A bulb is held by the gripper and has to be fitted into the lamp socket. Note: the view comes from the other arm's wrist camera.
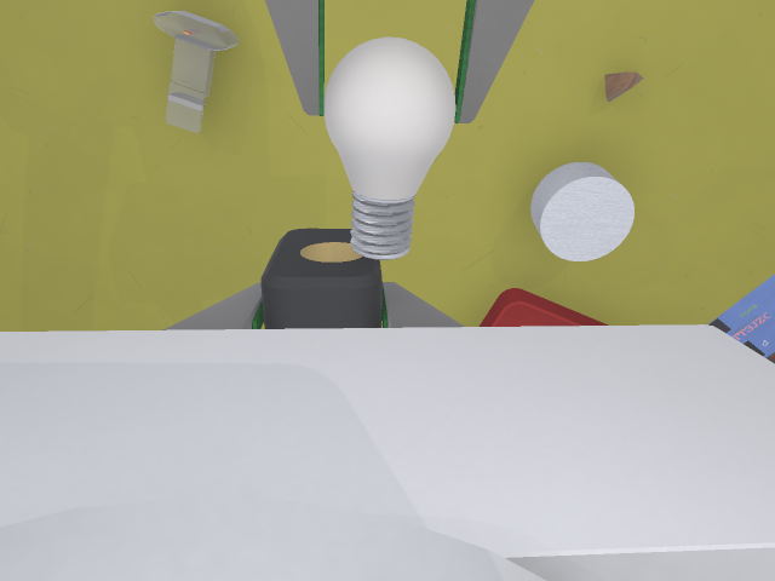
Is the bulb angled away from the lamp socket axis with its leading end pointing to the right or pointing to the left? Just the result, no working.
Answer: left
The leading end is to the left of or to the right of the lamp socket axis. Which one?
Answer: right
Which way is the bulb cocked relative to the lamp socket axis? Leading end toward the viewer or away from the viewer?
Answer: away
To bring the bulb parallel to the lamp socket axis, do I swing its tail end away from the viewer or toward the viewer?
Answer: away
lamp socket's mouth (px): [333, 251]
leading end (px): [380, 247]
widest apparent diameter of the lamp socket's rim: 66 px
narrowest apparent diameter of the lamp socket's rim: 20 px
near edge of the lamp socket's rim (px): [332, 262]
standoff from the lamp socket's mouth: 2 mm
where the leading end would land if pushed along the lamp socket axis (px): [380, 253]
